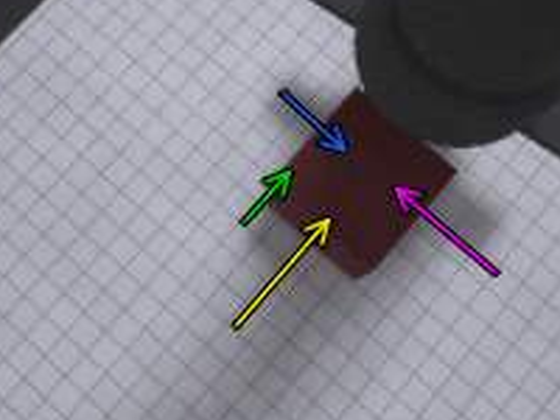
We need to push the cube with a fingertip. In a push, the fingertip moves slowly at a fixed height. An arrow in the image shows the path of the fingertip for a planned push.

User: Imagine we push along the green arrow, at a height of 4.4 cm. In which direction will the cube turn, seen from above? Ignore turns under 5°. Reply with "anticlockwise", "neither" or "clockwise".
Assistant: clockwise
